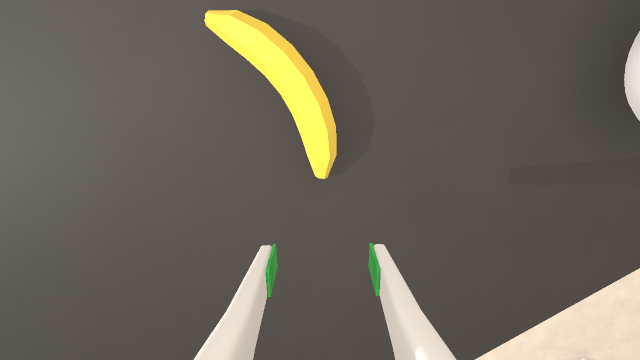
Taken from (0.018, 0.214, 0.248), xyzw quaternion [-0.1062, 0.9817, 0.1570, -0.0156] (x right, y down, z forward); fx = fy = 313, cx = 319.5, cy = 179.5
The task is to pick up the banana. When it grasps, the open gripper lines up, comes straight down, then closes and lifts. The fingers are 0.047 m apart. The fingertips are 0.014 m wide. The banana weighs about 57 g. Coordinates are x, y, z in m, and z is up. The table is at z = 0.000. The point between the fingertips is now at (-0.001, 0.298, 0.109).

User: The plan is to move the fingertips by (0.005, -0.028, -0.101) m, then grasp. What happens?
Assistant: It's held firmly, and lifts cleanly.
